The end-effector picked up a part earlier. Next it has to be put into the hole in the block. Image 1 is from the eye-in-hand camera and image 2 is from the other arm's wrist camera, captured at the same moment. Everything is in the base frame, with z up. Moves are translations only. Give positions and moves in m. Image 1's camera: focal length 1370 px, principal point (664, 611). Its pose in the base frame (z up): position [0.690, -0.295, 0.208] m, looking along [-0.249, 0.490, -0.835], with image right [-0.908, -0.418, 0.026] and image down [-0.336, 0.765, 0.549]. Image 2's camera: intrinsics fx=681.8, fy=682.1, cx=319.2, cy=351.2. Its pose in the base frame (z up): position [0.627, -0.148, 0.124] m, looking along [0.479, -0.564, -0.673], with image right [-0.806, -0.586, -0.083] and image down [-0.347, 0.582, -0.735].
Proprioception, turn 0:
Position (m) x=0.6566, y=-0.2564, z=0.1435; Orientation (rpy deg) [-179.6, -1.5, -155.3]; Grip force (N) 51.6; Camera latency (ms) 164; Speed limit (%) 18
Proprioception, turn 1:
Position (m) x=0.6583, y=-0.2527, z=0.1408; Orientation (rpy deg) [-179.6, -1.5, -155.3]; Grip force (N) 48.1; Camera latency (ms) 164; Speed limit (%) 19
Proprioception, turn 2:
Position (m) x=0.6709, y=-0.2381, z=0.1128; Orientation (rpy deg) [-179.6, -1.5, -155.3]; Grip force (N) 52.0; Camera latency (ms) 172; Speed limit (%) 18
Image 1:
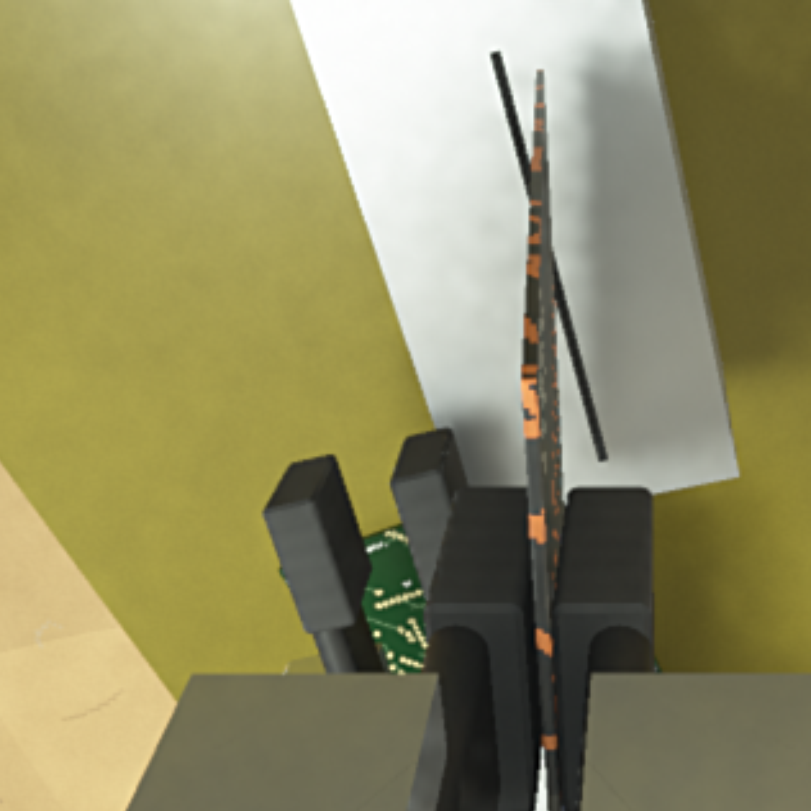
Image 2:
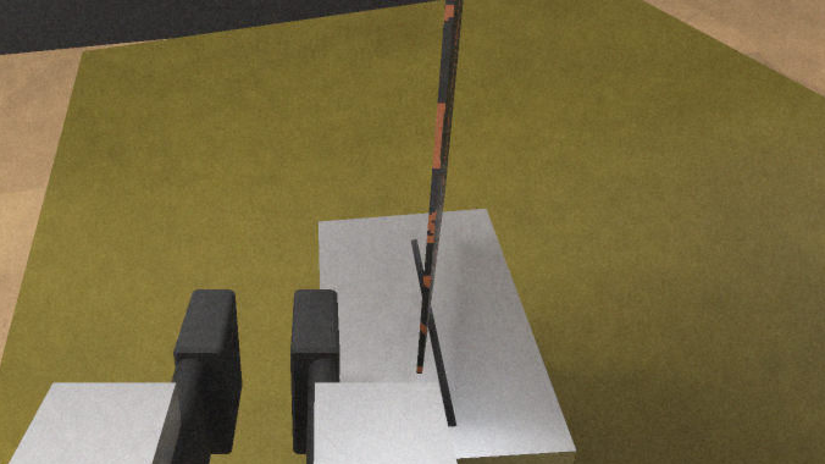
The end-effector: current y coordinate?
-0.2381 m
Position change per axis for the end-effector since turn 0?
x=0.0143, y=0.0183, z=-0.0307
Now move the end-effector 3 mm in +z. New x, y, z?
x=0.6709, y=-0.2381, z=0.1158
